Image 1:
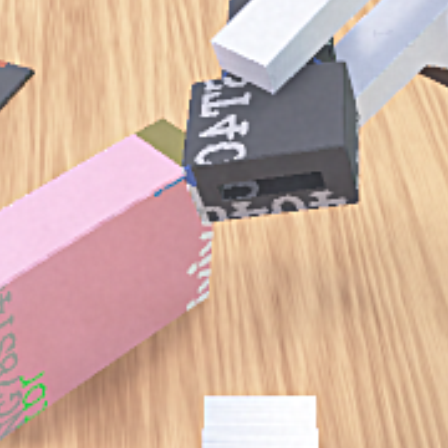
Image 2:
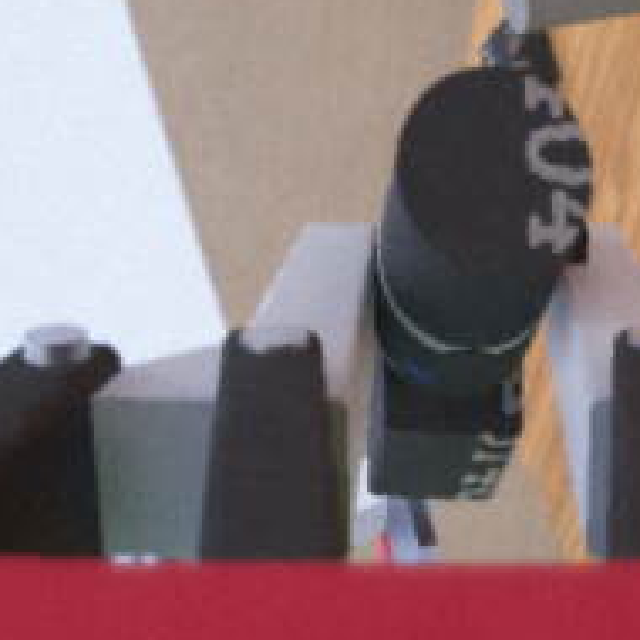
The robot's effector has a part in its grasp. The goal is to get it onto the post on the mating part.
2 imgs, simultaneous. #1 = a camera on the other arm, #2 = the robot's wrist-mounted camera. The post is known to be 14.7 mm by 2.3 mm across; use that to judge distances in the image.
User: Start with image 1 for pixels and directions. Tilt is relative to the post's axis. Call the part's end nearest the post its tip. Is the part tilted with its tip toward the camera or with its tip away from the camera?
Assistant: It's tilted 3° with its tip toward the camera.

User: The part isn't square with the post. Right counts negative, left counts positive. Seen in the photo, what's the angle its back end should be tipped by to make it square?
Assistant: 3°

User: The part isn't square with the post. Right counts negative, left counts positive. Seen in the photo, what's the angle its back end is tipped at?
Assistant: -3°

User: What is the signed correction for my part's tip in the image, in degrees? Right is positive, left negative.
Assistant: 3°

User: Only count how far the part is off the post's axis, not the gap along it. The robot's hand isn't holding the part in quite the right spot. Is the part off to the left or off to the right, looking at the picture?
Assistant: It's off to the right.

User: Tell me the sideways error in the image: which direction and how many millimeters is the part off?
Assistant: Right, 1.9 mm

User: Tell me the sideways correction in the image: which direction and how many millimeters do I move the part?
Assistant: Left, 1.9 mm
